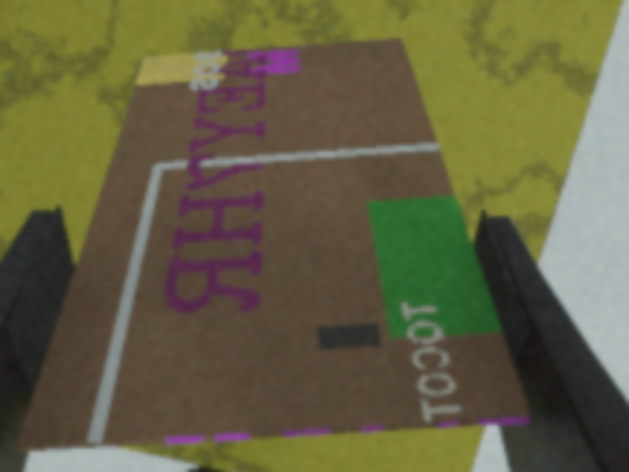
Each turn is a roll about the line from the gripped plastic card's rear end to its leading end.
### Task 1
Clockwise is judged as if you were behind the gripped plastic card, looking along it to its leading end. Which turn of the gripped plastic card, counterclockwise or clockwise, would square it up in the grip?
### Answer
clockwise
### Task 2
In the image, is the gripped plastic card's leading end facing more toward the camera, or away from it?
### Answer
away
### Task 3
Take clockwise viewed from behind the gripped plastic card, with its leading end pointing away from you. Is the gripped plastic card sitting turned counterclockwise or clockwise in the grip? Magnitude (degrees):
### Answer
counterclockwise, 5.8°
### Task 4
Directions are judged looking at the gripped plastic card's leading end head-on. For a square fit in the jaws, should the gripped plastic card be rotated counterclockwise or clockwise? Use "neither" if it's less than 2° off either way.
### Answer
counterclockwise
